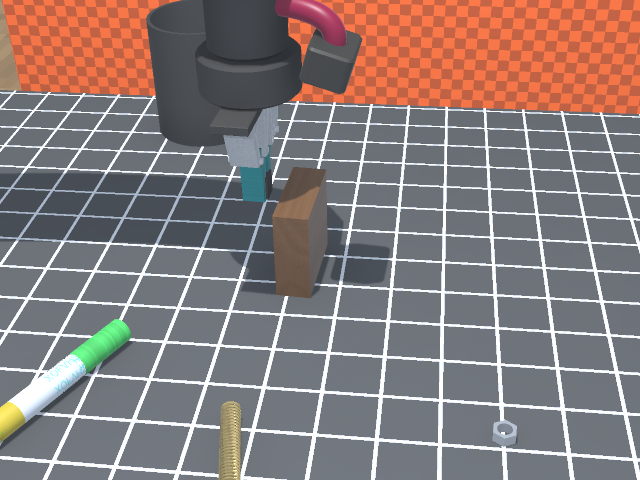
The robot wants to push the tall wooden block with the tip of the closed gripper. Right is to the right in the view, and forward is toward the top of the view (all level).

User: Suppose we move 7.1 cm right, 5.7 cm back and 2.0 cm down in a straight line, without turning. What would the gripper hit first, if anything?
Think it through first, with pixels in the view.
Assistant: Path of the gripper's tip: (257, 193) to (364, 263)
Height above the table: 5.9 cm to 4.0 cm
After 1.2 cm, a finger hits the tall wooden block at (284, 190).
Answer: The tall wooden block
